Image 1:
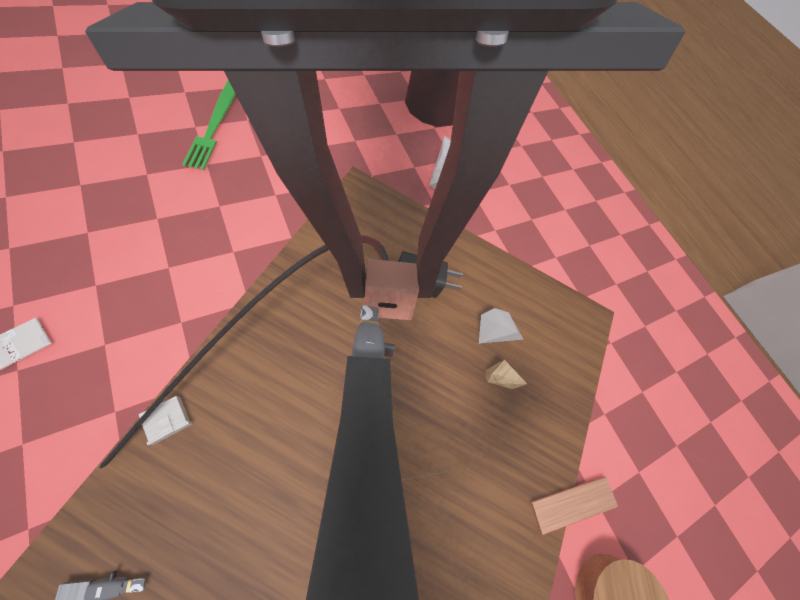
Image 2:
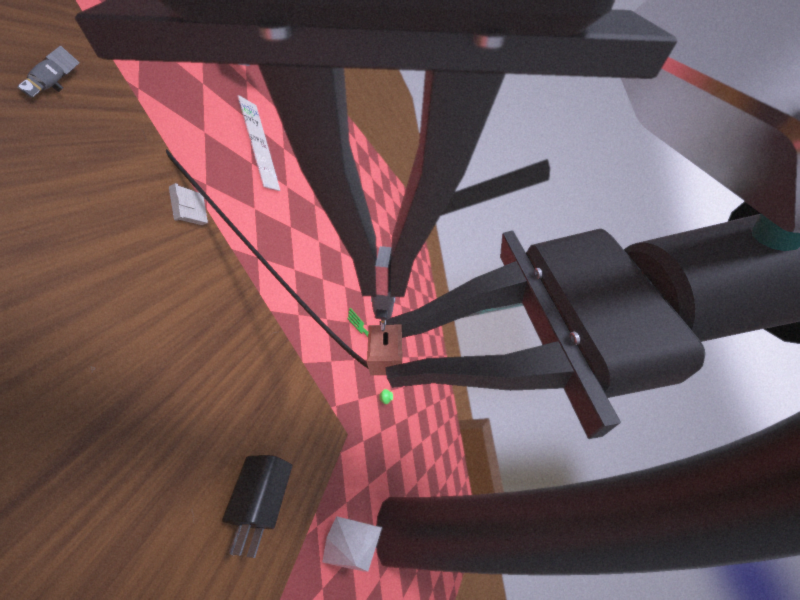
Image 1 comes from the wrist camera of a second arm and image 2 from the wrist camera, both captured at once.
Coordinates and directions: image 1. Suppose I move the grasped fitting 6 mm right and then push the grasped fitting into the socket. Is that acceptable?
Not yet. Tilt the grasped fitting's tail end 4° farther from the camera, pivoting on its tip. Roll it 7° counterclockwise, as seen from its tail end. Then make that move, and slide it straight in.
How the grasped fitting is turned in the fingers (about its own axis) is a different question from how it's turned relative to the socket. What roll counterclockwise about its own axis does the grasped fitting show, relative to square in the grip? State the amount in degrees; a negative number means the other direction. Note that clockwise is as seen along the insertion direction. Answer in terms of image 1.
-7
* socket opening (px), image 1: (387, 305)
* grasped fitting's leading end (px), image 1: (369, 308)
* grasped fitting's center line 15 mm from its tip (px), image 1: (368, 340)
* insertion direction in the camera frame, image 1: [-0.02, -0.71, 0.71]
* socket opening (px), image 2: (385, 338)
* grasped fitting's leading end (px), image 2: (383, 325)
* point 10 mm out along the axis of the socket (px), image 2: (384, 326)
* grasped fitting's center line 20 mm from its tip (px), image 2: (383, 298)
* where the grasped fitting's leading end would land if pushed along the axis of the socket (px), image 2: (383, 327)
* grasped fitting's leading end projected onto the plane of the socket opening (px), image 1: (370, 306)
